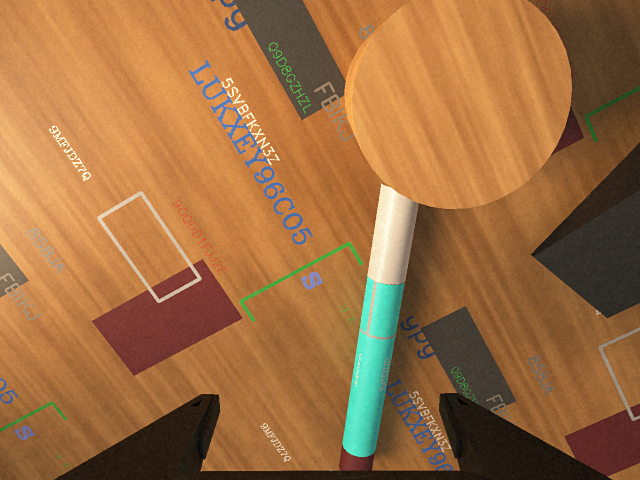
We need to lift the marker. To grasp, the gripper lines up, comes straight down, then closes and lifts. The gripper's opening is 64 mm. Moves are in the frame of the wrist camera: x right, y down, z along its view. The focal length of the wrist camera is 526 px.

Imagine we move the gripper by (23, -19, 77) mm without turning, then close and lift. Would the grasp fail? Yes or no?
No
